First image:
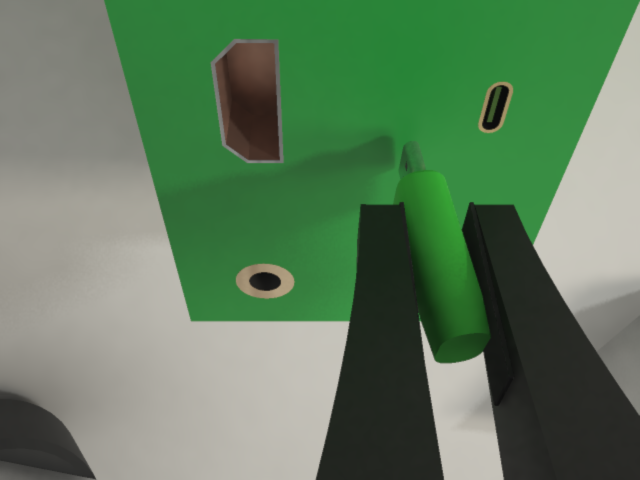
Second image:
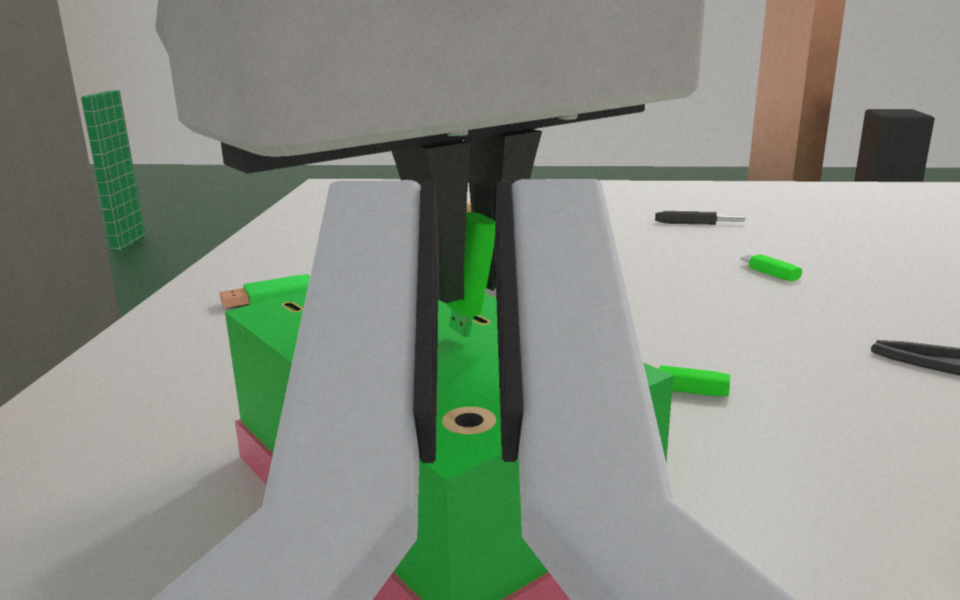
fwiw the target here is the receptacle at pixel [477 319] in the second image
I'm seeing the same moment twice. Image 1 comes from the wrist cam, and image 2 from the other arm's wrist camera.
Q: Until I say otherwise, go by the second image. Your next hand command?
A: Tilt the held USB plug's tail end 11° left, pivoting on its tip. Move the held USB plug 5.4 mm right and 14.0 mm to the far side. Then guide it straight in.
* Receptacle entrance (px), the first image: (495, 108)
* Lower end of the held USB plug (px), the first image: (407, 157)
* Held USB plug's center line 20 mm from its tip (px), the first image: (437, 263)
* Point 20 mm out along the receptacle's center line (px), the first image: (523, 202)
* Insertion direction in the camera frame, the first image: [-0.01, -0.77, 0.64]
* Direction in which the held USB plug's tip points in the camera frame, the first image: [-0.14, -0.84, 0.53]
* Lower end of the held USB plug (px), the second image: (459, 331)
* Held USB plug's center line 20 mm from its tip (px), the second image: (470, 264)
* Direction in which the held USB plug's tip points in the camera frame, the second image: [-0.17, 0.91, 0.37]
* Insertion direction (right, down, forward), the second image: [0.02, 0.93, 0.36]
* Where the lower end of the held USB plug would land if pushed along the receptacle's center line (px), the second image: (459, 339)
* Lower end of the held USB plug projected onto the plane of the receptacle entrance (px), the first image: (406, 147)
